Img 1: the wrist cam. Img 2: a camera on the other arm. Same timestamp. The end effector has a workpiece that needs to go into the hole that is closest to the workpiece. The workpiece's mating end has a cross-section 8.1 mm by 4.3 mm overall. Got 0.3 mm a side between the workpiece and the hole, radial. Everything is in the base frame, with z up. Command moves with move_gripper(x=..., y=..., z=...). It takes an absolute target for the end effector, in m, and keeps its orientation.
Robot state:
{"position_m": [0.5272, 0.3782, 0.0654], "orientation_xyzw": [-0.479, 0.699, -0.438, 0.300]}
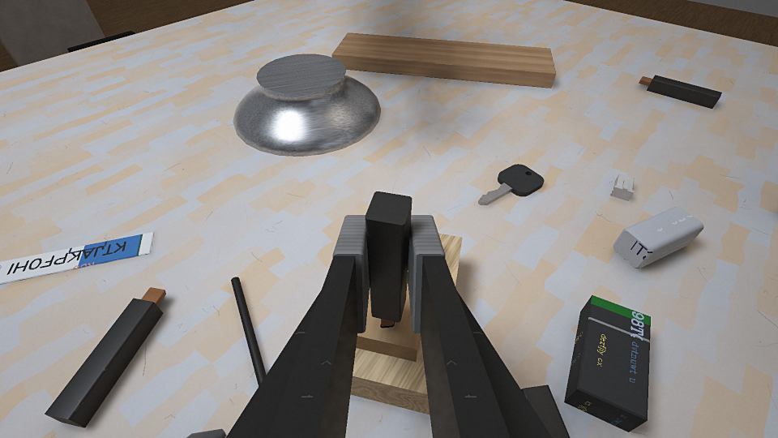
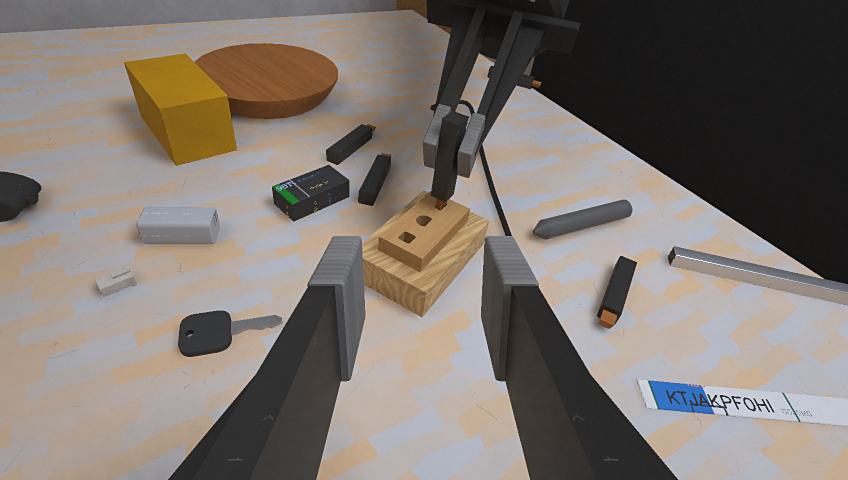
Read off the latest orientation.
[-0.479, 0.699, -0.438, 0.300]
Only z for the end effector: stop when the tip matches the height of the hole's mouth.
move_gripper(x=0.5272, y=0.3782, z=0.0652)
